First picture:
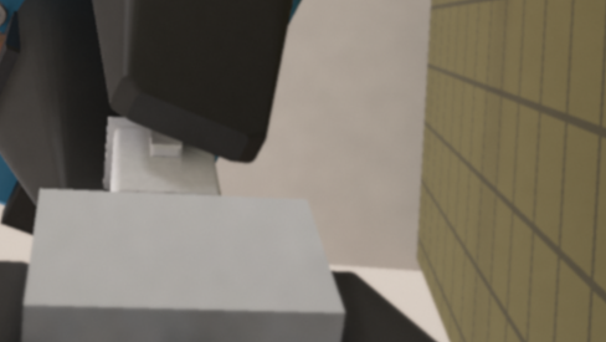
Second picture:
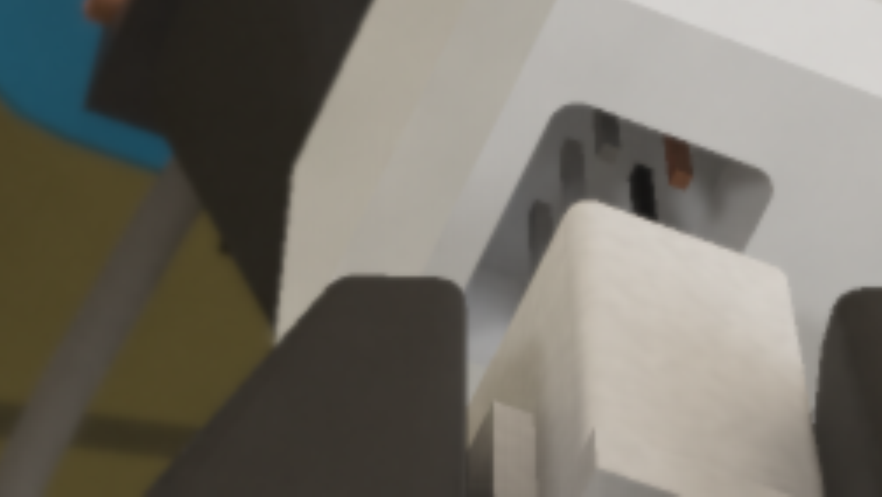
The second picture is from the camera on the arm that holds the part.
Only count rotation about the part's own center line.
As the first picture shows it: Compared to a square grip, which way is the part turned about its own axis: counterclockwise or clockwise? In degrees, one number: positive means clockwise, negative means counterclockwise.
-20

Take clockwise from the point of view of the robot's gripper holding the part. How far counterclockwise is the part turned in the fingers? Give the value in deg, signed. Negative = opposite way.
-20
